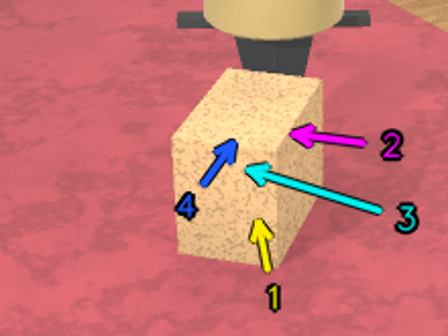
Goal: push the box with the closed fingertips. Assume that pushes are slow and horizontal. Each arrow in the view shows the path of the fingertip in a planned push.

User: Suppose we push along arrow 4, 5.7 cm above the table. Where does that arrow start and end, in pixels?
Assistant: From (203, 183) to (232, 143)

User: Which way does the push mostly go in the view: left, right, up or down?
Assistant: up

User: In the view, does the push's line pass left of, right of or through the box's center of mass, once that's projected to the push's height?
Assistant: Through it

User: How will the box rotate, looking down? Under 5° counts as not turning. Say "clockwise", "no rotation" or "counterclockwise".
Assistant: no rotation
